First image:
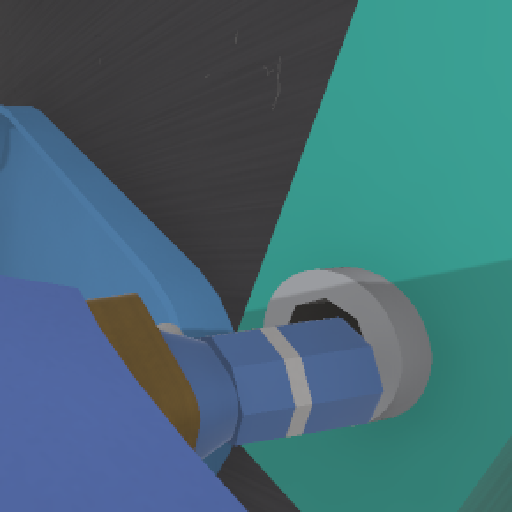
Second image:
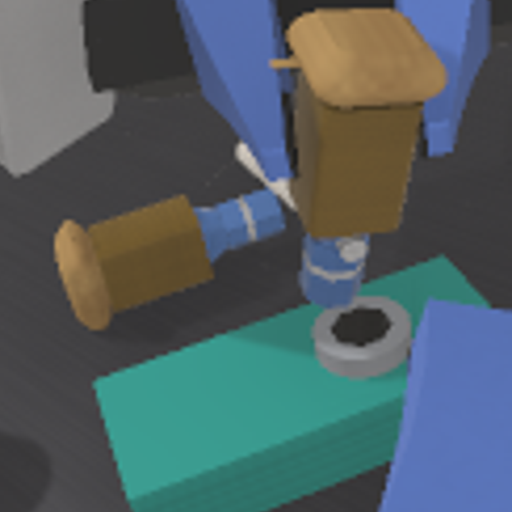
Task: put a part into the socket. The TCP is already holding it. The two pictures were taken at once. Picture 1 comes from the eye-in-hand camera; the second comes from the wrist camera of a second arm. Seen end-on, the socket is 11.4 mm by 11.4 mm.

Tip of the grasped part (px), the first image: [343, 368]
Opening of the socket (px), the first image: [323, 346]
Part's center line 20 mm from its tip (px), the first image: [167, 396]
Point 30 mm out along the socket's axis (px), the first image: [115, 378]
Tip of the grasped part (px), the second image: [329, 288]
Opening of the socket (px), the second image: [361, 326]
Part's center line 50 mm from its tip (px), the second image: [363, 67]
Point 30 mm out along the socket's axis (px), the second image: [341, 196]
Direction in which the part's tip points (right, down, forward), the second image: [-0.18, 0.75, 0.64]
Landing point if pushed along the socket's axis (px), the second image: [333, 312]
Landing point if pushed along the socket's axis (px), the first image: [382, 361]

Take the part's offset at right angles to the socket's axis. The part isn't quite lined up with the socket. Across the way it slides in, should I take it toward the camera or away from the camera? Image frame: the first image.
away

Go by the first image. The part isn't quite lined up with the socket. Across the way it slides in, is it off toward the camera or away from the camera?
toward

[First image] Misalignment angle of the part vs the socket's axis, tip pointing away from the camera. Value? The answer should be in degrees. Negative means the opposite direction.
-16

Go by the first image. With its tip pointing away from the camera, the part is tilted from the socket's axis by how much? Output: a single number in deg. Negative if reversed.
-16
